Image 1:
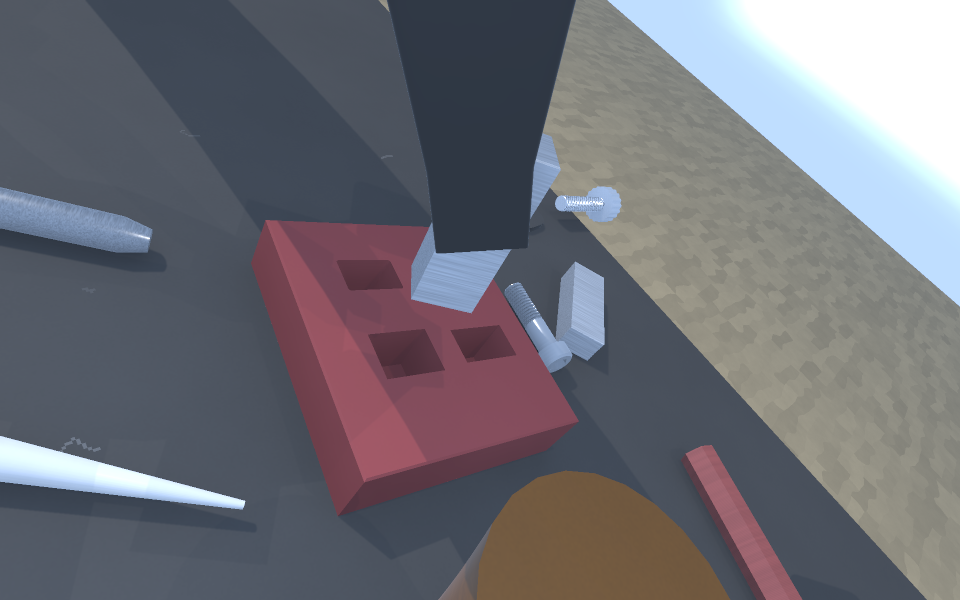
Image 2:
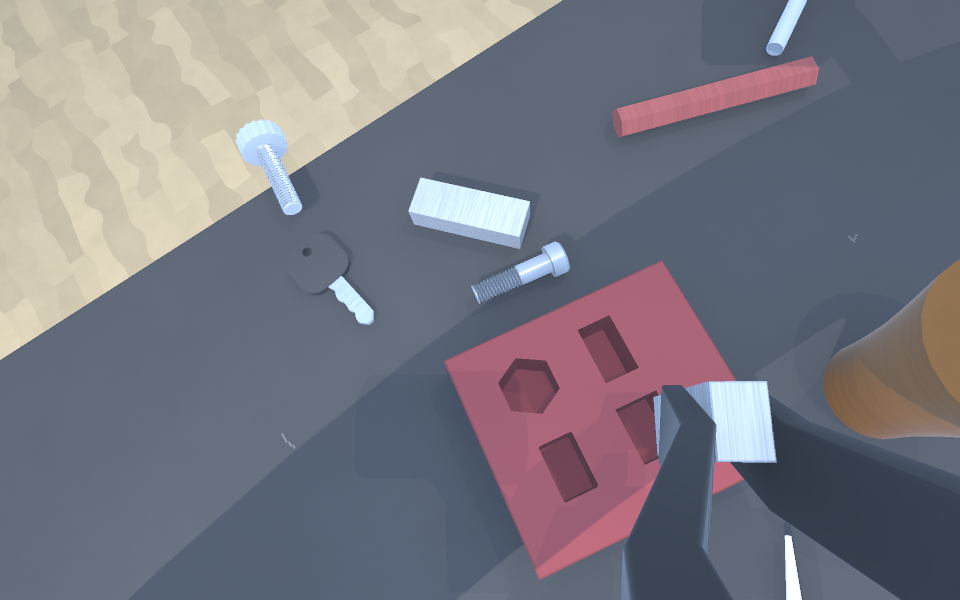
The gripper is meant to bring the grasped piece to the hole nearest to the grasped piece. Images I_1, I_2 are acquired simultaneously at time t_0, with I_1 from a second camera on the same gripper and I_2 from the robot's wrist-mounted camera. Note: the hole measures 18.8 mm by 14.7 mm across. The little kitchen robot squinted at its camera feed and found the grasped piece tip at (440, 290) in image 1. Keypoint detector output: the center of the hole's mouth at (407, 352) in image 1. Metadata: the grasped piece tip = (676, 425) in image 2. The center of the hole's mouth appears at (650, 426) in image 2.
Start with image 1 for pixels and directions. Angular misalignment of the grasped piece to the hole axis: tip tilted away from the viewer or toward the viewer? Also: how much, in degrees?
away, 4°

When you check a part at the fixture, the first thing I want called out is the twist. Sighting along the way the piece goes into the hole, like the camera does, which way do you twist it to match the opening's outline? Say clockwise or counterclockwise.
counterclockwise

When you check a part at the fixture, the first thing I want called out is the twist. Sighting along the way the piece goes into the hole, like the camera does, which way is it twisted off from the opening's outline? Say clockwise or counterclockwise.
clockwise

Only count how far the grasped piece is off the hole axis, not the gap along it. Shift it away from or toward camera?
Away

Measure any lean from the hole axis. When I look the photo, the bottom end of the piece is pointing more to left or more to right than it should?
right

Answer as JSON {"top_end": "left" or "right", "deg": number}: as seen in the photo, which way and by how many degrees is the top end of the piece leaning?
{"top_end": "left", "deg": 4}

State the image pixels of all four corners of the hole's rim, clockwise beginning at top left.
(367, 334), (424, 328), (445, 370), (387, 379)

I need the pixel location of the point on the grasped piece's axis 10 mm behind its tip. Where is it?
(455, 262)

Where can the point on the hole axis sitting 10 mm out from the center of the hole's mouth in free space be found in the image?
(421, 330)

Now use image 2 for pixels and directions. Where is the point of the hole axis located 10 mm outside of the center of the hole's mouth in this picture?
(657, 423)

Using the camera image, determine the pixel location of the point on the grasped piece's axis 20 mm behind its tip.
(700, 424)

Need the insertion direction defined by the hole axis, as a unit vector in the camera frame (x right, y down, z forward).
[0.09, 0.32, 0.94]

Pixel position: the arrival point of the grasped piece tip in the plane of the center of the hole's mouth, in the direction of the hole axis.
(655, 435)

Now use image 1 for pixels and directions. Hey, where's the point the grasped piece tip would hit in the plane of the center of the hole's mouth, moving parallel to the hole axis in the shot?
(398, 354)

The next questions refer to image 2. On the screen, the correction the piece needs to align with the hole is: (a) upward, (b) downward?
(a) upward
